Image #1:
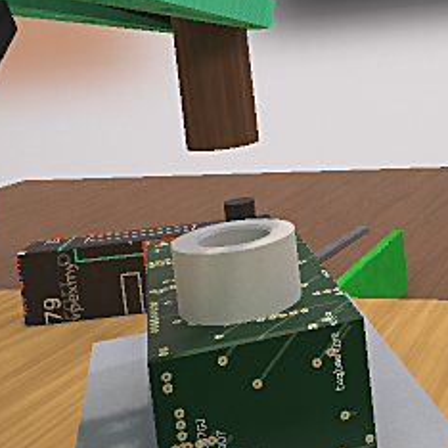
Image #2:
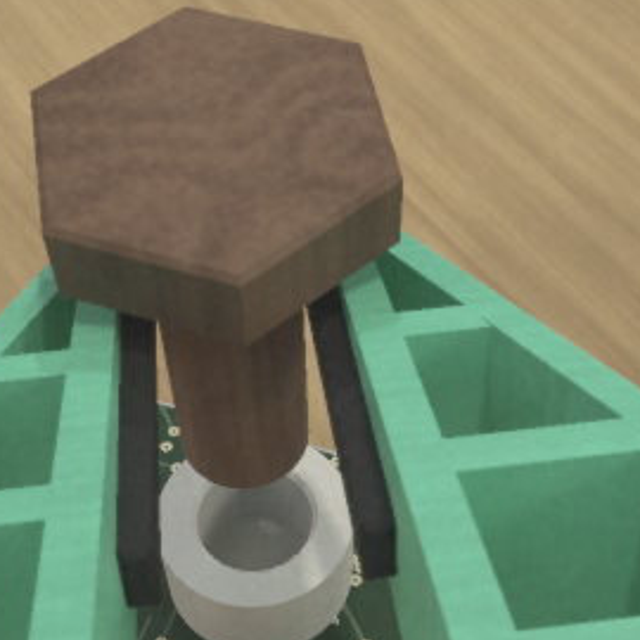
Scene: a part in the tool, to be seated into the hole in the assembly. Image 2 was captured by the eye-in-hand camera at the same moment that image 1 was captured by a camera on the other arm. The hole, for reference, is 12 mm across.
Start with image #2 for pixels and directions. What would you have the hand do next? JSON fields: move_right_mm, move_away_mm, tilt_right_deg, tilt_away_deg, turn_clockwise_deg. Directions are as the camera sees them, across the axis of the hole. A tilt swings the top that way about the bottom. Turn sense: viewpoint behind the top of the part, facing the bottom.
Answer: {"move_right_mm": 0.0, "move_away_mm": 0.0, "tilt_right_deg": 0, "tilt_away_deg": 0, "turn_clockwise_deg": 0}
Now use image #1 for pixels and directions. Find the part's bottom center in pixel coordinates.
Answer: (223, 144)
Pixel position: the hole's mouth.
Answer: (233, 235)
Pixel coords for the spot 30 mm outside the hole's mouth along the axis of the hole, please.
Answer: (213, 57)
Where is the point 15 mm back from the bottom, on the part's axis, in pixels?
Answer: (212, 54)
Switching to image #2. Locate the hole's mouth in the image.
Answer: (254, 516)
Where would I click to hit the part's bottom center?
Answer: (244, 433)
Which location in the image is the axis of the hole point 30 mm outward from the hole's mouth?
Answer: (234, 337)
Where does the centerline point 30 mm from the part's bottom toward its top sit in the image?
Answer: (218, 209)
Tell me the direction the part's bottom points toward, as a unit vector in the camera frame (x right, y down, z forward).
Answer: [0.03, 0.57, 0.82]
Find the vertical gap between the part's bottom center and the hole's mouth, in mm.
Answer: 15.4 mm
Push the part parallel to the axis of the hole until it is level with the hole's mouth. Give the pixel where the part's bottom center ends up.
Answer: (254, 515)
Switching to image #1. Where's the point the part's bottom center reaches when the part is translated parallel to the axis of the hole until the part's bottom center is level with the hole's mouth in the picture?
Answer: (233, 235)
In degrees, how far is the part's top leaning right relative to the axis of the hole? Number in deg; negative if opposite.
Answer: 0
